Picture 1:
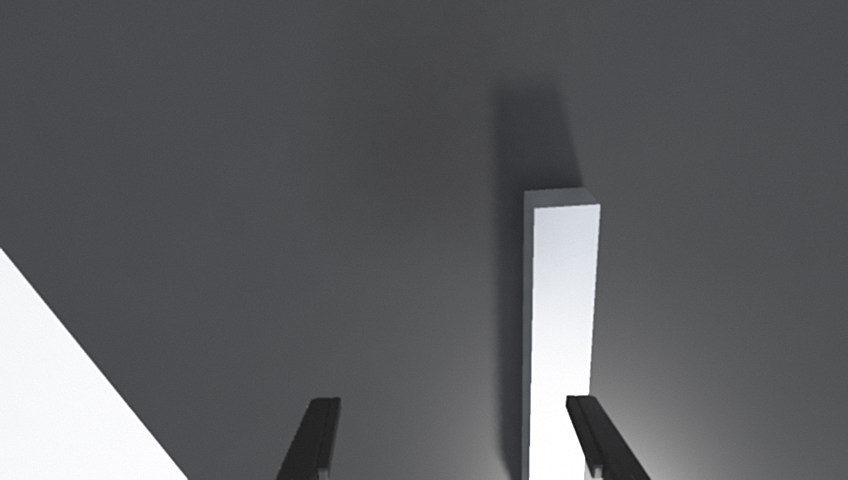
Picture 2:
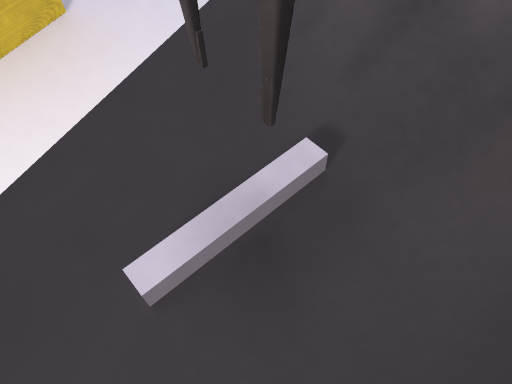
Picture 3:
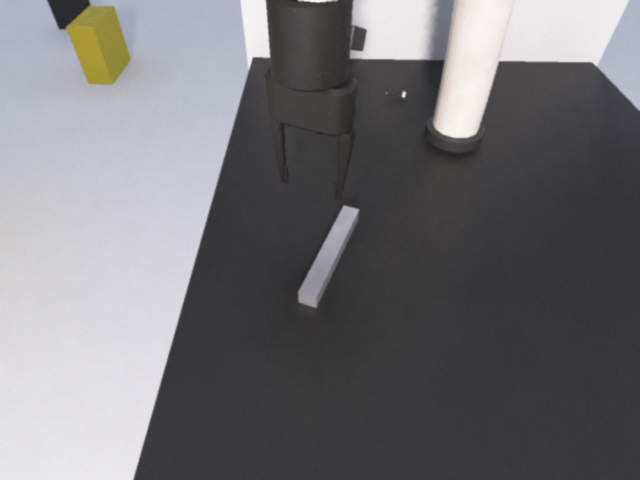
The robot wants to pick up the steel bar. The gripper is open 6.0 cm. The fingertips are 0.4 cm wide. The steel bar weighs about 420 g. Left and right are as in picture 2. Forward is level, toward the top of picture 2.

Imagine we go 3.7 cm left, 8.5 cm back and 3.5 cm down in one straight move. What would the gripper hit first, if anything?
Nothing
